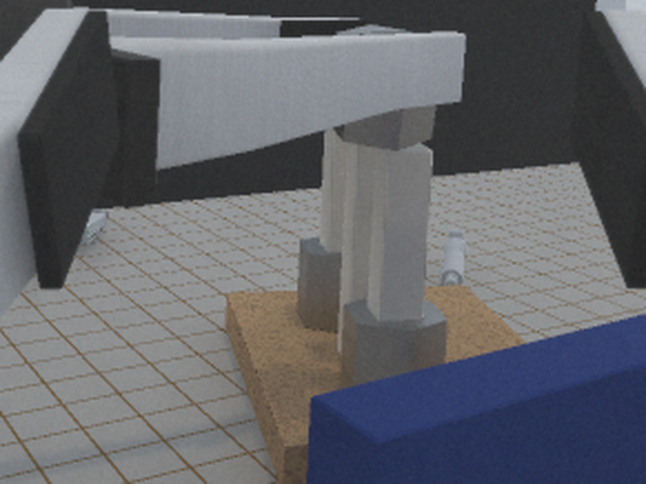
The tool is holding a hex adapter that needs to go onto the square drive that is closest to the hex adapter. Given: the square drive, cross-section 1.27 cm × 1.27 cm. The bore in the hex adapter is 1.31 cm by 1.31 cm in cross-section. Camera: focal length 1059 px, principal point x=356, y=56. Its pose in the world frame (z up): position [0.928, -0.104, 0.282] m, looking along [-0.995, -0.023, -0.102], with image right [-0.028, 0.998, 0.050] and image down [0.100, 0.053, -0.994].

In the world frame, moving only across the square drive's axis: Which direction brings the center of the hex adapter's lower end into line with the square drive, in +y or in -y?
+y
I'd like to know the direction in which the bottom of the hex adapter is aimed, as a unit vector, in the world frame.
[-0.22, -0.07, -0.97]
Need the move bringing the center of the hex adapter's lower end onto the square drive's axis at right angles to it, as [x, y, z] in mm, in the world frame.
[2.3, 7.3, 0.0]
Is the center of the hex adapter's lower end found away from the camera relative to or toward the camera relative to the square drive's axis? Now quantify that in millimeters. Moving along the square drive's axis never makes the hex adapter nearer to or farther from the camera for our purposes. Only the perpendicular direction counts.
Unclear from this view: probably between 6.0 mm toward and 8.0 mm away. A closer look or another angle would help.
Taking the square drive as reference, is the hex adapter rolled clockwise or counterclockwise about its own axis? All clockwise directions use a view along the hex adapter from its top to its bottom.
Counterclockwise
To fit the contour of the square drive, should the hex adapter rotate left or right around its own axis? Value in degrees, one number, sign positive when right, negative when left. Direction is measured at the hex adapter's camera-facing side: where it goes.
-6
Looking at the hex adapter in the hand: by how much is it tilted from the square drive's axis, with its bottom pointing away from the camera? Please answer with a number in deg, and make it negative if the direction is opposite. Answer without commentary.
13
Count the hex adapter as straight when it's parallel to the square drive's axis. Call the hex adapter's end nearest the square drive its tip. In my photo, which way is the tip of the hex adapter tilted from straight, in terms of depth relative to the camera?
Away from the camera
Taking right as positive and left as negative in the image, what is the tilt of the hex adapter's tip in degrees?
-4°
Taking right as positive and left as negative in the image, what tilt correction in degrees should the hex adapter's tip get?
4°
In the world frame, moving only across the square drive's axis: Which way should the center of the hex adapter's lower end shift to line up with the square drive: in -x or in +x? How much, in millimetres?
Can't tell exactly from this view: probably between 2.0 mm -x and 11.0 mm +x. A closer look or another angle would help.
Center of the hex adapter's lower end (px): x=377, y=129
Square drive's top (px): x=404, y=146
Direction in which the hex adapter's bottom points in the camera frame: [-0.12, 0.94, 0.32]
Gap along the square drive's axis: 4.0 mm
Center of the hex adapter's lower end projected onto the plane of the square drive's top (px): x=377, y=143
